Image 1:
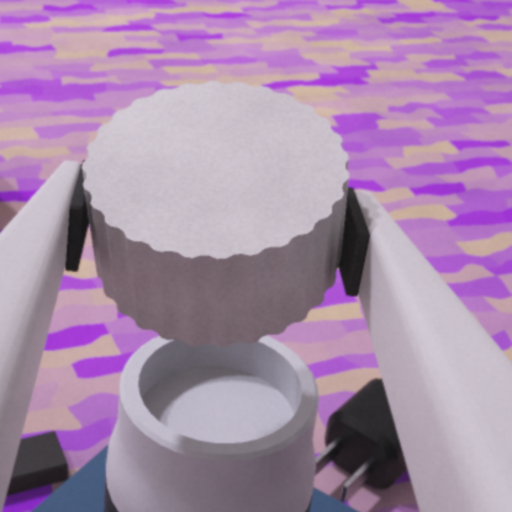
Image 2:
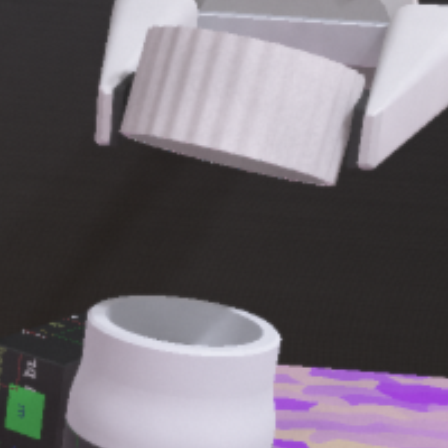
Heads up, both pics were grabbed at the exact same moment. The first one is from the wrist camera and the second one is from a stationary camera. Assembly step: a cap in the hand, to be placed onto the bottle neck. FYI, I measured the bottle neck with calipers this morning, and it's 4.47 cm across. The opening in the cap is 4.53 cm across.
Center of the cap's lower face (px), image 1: (218, 248)
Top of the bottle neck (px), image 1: (220, 383)
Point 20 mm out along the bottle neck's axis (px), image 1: (228, 311)
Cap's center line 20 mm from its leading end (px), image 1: (217, 175)
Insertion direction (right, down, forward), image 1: [-0.11, 0.88, 0.46]
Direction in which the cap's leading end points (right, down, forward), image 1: [-0.02, 0.75, 0.66]
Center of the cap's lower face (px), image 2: (225, 159)
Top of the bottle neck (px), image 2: (183, 321)
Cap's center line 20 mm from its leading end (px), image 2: (250, 71)
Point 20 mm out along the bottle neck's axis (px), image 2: (195, 238)
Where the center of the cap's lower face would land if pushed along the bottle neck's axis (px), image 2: (201, 320)
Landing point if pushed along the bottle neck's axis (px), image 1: (203, 394)
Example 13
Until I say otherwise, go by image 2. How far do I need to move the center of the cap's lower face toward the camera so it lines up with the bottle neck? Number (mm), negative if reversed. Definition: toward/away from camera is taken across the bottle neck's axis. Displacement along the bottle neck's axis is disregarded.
+3.2
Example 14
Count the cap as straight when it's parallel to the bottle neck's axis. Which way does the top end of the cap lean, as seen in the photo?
Right
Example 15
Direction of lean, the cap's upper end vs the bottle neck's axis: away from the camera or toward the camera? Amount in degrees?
Away, 12.9°
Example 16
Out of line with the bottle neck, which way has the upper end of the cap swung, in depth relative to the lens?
Away from the lens
